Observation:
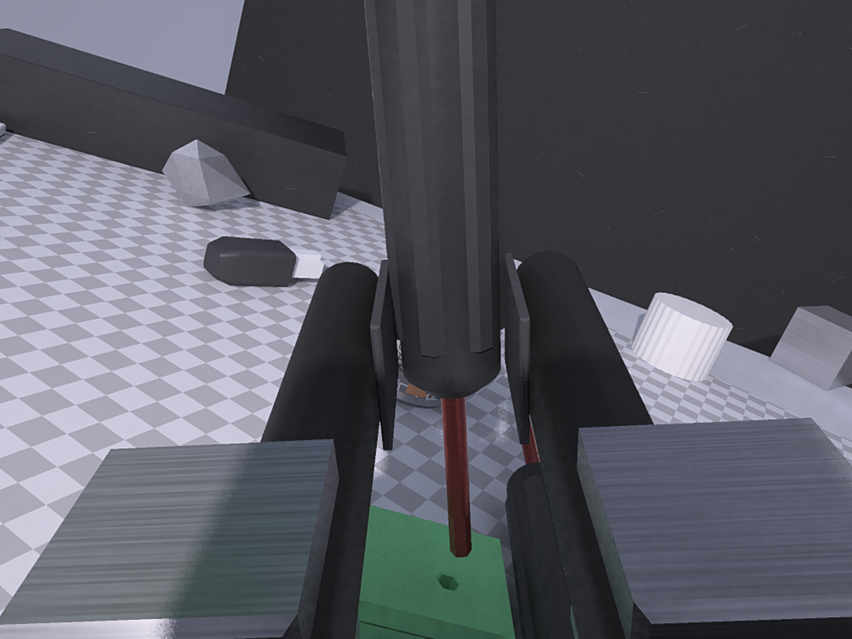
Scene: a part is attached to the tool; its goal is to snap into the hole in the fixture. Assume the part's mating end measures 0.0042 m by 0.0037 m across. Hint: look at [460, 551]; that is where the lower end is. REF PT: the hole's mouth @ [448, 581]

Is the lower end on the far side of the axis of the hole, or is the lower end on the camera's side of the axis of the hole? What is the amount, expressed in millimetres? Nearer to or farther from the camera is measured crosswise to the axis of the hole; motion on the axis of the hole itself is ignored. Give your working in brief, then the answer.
Lower end at [460, 551], hole at [448, 581]
Gap along the axis ≈ 8.0 mm
Pushed straight in, it lands at [447, 582]
Its miss has a component of 1.9 px towards the camera
Scale that way ≈ 3.31 px/mm
Offset = 1.9 / 3.31 = 0.6 mm
So: camera's side, 0.6 mm

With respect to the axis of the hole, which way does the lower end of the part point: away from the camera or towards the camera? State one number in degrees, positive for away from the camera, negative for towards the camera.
12

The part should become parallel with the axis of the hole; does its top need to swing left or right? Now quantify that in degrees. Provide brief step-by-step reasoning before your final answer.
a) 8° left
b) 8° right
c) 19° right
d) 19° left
Lower end at [460, 551]
50 mm back along its center line: [449, 320]
If it were straight, that would be at [557, 322]
The difference has a component of 97.1 px left
At about 6.06 px/mm, that's 97.1 / 6.06 = 16.0 mm
Its top leans asin(16.0 / 50) = 19° that way, so its lower end points right
So: c

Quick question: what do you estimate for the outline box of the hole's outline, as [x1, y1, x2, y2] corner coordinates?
[438, 573, 459, 589]

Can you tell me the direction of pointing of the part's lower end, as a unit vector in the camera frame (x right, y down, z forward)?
[0.06, 0.89, 0.44]

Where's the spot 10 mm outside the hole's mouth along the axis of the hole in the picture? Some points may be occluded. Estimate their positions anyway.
[465, 541]

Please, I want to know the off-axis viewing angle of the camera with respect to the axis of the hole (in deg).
52°

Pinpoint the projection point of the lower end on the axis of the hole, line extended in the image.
[462, 549]
